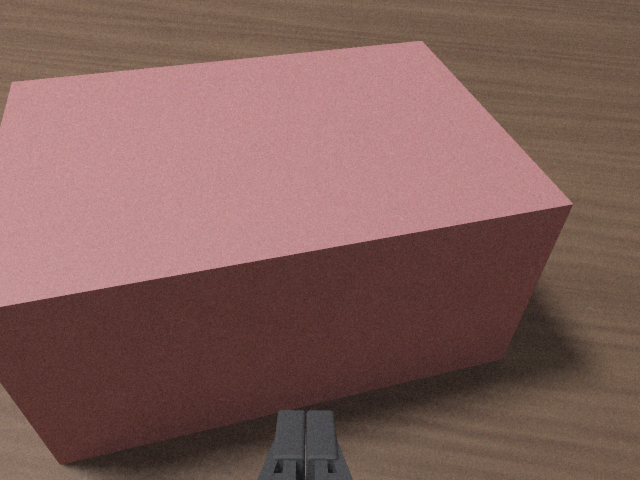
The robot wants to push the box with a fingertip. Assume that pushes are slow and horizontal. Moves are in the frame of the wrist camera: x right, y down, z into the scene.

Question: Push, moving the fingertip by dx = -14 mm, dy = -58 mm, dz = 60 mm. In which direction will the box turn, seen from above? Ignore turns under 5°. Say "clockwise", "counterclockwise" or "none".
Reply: none

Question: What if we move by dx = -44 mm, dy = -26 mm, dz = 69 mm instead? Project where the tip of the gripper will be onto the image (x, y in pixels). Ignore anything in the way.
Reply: [194, 292]

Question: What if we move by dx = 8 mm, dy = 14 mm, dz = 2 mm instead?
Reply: [338, 474]
